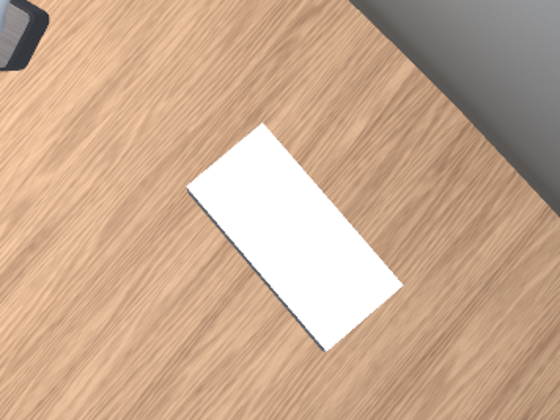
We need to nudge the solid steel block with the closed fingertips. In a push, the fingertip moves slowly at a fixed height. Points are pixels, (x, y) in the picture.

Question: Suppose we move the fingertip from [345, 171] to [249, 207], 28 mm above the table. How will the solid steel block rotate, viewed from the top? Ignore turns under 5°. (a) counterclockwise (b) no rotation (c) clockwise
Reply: a
